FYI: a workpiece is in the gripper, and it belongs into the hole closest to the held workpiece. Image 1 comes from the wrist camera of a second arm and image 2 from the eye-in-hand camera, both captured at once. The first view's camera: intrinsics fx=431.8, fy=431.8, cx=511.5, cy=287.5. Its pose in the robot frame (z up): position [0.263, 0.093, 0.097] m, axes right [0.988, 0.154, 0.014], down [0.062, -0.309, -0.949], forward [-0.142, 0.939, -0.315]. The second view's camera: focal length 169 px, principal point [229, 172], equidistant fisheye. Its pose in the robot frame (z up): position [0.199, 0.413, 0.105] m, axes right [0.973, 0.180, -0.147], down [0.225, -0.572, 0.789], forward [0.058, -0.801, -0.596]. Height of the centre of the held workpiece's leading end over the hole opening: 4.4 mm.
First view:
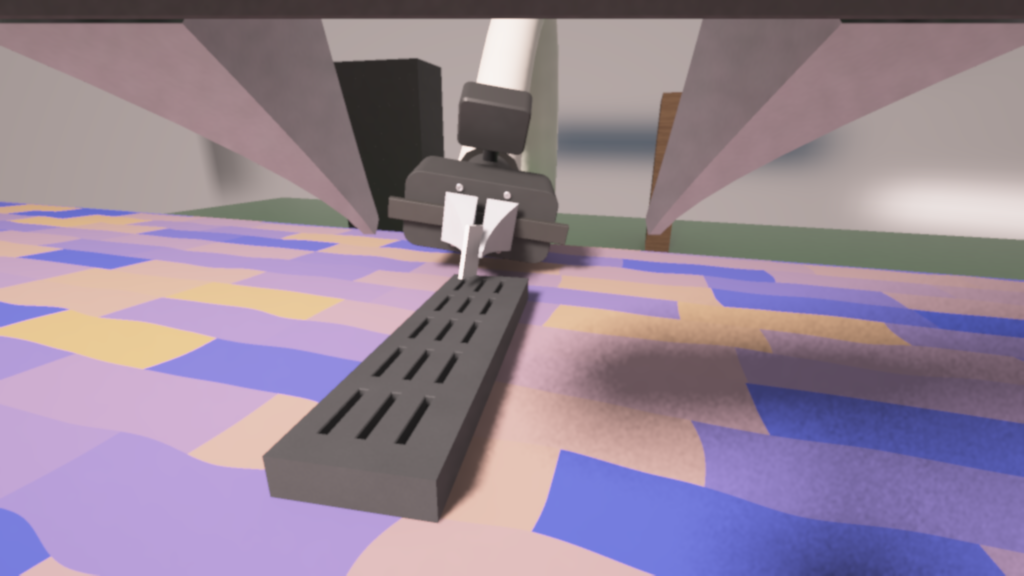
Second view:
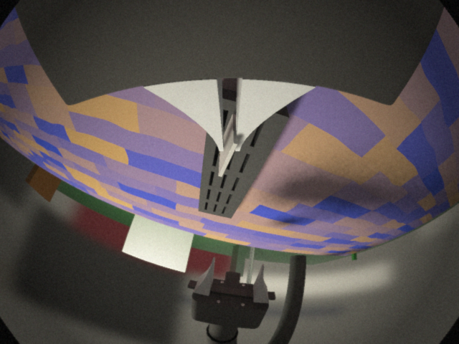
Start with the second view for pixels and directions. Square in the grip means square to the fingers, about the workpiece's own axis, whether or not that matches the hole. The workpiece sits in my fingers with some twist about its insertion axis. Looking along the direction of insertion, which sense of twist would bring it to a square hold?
Counterclockwise
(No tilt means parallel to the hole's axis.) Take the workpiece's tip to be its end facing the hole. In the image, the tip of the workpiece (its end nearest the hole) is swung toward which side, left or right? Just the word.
left
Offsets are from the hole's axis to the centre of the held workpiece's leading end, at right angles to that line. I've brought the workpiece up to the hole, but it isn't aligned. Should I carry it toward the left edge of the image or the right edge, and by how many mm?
The left edge, 3.9 mm
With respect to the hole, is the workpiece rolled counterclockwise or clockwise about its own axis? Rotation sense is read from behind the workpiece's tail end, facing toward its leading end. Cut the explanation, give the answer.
Clockwise
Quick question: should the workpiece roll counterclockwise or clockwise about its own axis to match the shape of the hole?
Counterclockwise
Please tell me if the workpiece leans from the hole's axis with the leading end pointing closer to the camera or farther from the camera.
Farther
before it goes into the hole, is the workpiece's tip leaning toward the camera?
no
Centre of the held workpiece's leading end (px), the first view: [467, 276]
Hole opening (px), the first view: [461, 283]
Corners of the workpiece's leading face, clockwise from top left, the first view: [458, 278], [473, 274], [476, 275], [461, 279]
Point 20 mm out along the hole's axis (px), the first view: [460, 252]
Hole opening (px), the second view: [222, 125]
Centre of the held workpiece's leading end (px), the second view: [227, 129]
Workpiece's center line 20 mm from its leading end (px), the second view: [227, 147]
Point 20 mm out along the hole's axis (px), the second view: [216, 145]
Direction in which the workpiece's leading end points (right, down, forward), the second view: [0.00, -0.71, 0.70]
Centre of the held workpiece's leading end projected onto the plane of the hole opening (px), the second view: [228, 125]
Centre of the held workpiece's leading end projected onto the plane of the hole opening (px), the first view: [468, 283]
